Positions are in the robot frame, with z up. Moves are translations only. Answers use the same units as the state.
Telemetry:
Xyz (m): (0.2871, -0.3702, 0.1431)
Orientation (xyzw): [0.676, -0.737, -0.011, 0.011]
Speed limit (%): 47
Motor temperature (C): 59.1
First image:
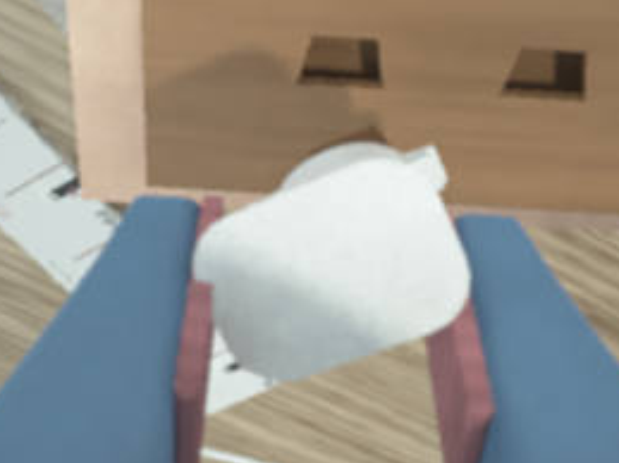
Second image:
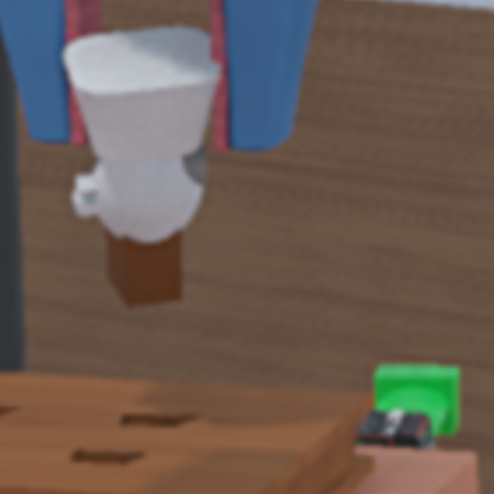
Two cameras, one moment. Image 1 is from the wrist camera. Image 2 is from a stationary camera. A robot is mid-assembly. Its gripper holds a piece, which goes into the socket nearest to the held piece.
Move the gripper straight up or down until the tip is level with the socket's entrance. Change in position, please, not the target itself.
(0.0000, 0.0000, -0.0178)
